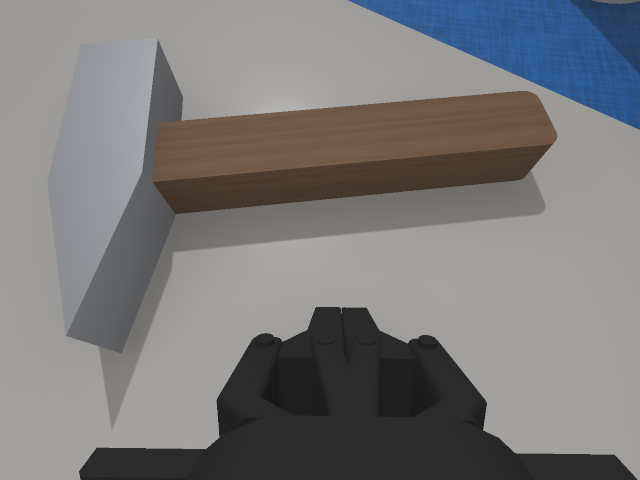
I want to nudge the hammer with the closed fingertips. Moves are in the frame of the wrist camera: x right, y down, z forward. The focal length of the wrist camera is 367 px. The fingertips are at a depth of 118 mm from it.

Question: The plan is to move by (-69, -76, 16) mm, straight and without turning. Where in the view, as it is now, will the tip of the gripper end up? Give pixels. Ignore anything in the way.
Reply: (149, 115)

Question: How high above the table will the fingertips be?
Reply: 28 mm

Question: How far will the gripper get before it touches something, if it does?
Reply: About 70 mm

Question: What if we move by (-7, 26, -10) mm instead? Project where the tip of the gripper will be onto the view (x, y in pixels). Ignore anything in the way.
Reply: (319, 431)

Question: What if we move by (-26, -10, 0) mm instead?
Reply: (260, 304)

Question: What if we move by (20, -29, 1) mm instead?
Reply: (401, 244)

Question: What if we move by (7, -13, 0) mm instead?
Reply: (361, 294)
